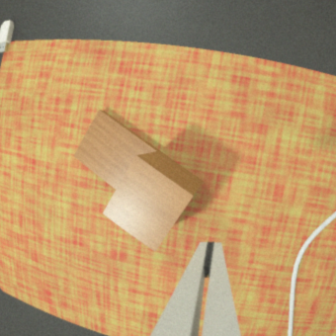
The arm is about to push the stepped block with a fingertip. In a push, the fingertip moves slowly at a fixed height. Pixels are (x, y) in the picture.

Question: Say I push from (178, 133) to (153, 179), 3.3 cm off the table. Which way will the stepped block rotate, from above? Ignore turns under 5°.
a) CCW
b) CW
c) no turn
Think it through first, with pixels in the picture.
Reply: In the picture, it goes mostly down.
The center of mass is at (148, 187).
The push's line passes through the center of mass.
Pushing down, through the center of mass, slides it with almost no turn.
Answer: c
